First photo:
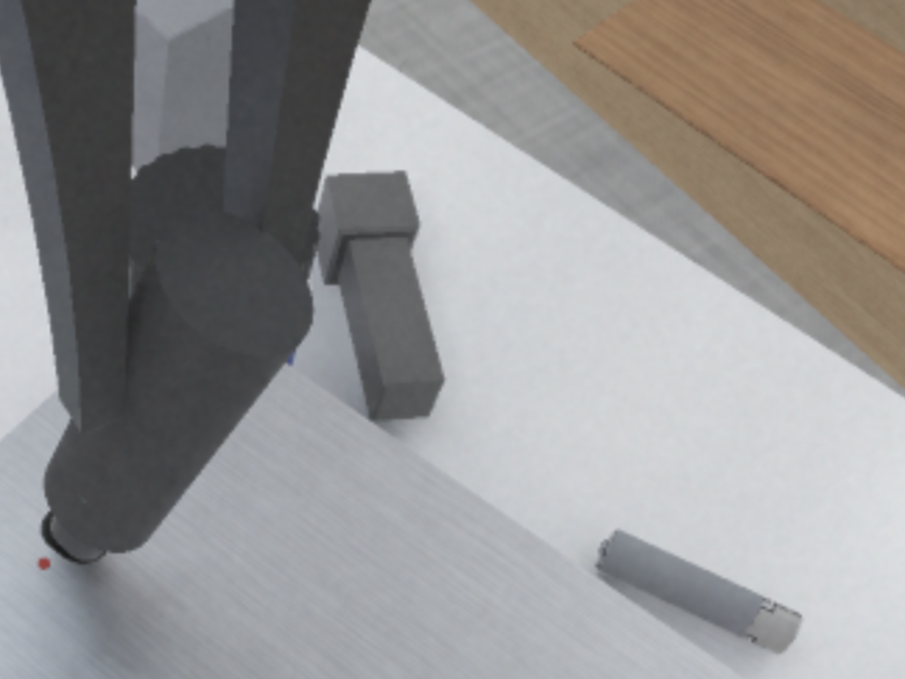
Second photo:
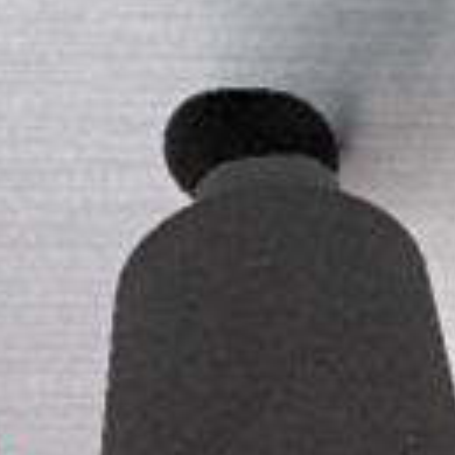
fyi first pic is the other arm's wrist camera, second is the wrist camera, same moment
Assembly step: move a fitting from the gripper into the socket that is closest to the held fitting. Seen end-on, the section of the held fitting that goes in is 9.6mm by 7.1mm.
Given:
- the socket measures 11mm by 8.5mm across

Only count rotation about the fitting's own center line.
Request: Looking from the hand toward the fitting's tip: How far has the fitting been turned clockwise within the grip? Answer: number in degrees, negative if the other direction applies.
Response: -21

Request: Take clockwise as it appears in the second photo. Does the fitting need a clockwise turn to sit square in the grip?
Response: Yes

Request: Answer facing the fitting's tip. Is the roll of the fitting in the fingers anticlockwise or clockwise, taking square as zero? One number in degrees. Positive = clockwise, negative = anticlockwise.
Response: +21

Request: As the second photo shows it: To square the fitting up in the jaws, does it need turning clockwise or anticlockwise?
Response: Clockwise

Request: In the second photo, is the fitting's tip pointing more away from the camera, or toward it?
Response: Away
